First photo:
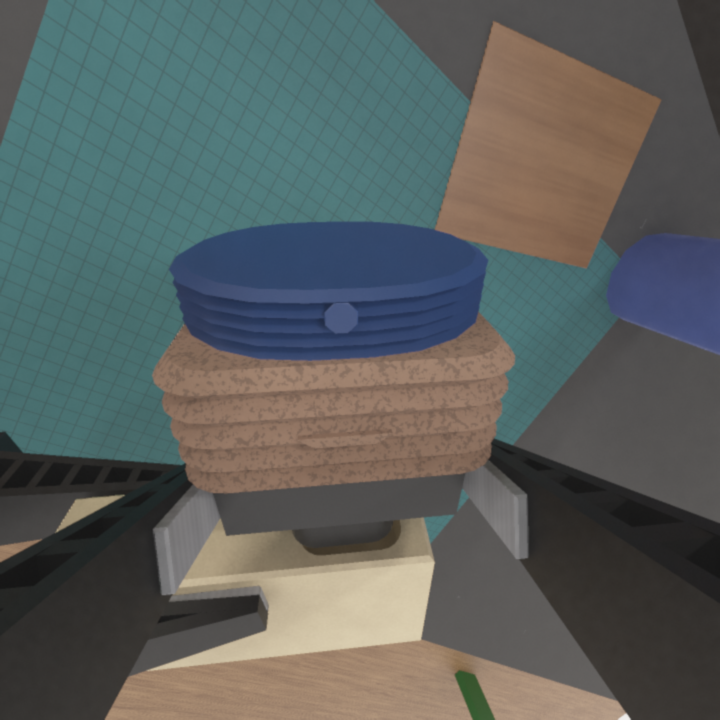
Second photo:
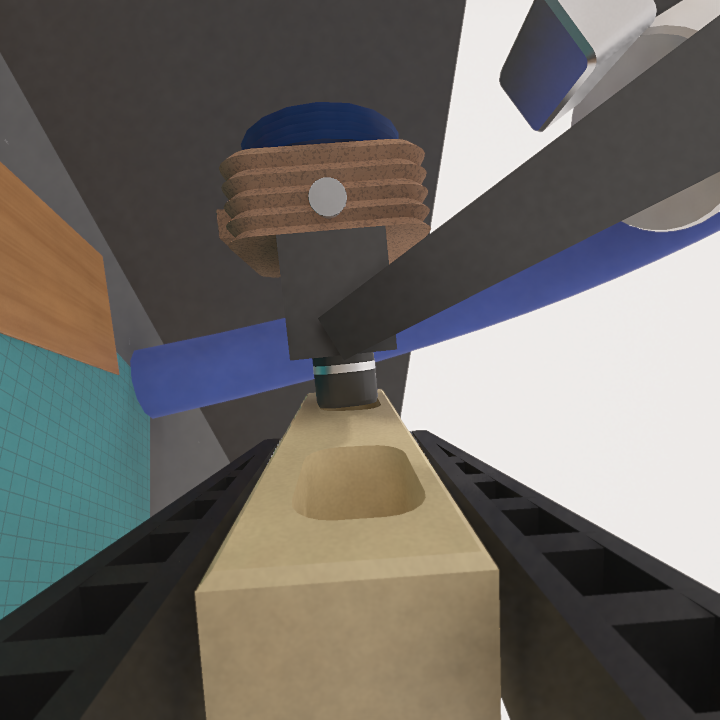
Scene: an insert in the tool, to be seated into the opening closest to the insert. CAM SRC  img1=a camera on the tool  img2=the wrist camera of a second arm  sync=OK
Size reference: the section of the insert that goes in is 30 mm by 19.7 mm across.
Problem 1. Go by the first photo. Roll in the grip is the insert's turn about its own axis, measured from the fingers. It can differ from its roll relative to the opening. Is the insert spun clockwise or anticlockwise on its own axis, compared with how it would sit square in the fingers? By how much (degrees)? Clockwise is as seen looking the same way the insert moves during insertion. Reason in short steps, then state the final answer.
Across its tip, its midline runs from (295, 520) to (388, 512)
Square in the fingers, that would run from (295, 519) to (388, 513)
So it's rolled about 1° anticlockwise
Answer: anticlockwise, 1°

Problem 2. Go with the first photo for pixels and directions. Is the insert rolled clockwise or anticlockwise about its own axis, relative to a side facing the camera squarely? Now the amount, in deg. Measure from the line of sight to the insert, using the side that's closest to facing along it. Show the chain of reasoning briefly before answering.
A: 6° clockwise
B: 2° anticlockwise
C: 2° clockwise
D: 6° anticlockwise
Across its tip, its midline runs from (295, 520) to (388, 512)
Square to the camera, that would run from (295, 519) to (388, 513)
So it's rolled about 2° anticlockwise
Answer: B

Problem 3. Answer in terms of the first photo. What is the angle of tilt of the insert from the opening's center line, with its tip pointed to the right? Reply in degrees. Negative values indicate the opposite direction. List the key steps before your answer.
Tip at (342, 516)
50 mm back along its center line: (337, 383)
If it were straight, that would be at (331, 390)
The difference has a component of 7.1 px to the right
At about 4.3 px/mm, that's 7.1 / 4.3 = 1.7 mm
Its rear end leans asin(1.7 / 50) = 2° that way, so its tip points to the left
Answer: -2

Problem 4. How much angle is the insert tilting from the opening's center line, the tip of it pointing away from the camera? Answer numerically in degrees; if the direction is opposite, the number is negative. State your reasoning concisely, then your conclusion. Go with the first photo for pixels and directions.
If it were straight, the insert would be seen about 33° from end-on
It's seen about 35° from end-on
Its rear end leans 35 - 33 = 2° further from the camera, so its tip points nearer to the camera
Answer: -2

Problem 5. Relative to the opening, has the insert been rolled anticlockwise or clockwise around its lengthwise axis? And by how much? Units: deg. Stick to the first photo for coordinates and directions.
anticlockwise, 1°

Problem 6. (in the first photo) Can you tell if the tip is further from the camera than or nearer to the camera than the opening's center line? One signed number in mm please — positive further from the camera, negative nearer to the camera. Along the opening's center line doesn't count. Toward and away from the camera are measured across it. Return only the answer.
1.0

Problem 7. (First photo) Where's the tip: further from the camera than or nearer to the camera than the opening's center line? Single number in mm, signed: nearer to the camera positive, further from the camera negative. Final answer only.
-1.0
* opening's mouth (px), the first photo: (350, 520)
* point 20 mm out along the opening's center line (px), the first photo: (347, 478)
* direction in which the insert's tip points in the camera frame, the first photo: [0.00, 0.85, 0.52]
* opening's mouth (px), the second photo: (350, 400)
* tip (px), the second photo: (347, 399)
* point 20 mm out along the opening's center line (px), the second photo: (347, 343)
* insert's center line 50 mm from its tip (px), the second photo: (332, 252)
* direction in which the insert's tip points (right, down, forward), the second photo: [0.10, 0.99, 0.05]
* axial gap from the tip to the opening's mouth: 1.0 mm
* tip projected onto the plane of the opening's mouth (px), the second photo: (347, 402)
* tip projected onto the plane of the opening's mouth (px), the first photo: (342, 518)
